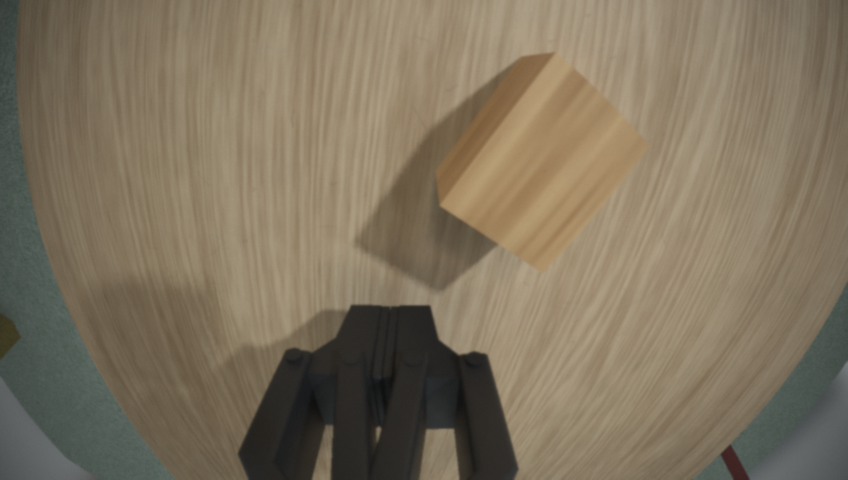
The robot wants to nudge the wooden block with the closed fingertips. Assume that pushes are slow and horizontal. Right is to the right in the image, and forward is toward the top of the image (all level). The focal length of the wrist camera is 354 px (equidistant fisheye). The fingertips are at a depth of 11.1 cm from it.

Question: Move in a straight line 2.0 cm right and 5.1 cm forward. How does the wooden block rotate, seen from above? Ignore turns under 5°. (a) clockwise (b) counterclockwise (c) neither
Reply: a

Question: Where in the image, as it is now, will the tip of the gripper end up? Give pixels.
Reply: [462, 180]

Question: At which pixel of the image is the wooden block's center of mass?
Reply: [535, 157]

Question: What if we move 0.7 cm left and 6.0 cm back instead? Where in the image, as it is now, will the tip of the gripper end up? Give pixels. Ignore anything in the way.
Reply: [383, 431]

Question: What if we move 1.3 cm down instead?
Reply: [394, 309]
